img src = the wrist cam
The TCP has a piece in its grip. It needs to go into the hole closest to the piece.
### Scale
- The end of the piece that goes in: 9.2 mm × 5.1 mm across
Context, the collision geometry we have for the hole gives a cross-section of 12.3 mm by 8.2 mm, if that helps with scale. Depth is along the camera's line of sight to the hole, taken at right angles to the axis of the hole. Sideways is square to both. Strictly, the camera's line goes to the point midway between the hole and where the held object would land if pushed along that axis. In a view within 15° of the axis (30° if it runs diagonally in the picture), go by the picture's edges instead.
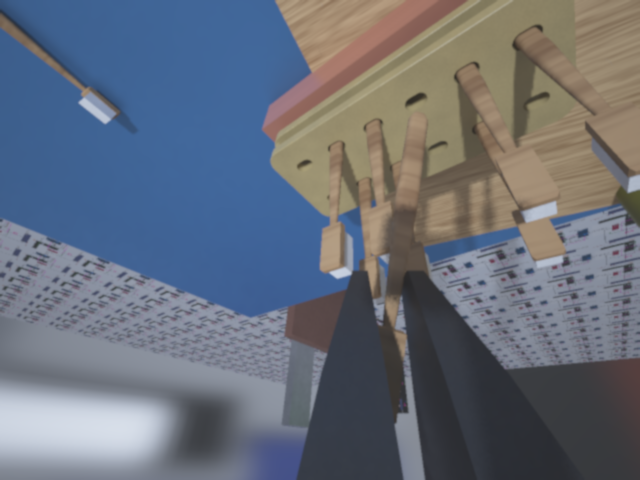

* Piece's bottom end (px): (419, 114)
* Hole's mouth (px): (416, 102)
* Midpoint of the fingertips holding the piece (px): (384, 276)
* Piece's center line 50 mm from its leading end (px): (406, 200)
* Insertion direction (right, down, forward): [0.05, -0.80, 0.60]
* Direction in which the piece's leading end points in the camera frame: [0.24, -0.87, 0.43]
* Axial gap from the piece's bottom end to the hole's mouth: 27.3 mm
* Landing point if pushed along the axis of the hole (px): (411, 87)
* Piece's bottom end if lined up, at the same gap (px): (423, 130)
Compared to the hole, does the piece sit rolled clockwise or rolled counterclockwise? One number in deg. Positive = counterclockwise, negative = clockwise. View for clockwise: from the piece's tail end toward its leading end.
-44
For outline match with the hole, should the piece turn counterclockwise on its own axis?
Yes
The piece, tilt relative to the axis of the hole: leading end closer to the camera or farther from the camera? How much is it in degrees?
Closer, 4°
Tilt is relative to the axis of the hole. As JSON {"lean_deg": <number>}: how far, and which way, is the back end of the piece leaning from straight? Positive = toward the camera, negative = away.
{"lean_deg": -4}
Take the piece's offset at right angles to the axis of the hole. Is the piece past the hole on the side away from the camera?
No
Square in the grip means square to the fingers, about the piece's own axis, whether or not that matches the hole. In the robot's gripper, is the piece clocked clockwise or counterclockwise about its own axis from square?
Clockwise
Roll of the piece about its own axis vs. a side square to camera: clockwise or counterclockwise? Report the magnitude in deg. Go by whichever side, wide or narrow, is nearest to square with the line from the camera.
Clockwise, 16°
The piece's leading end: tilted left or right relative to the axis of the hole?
Right
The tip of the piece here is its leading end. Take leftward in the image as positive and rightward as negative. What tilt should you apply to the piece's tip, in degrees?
15°
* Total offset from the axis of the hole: 9.1 mm
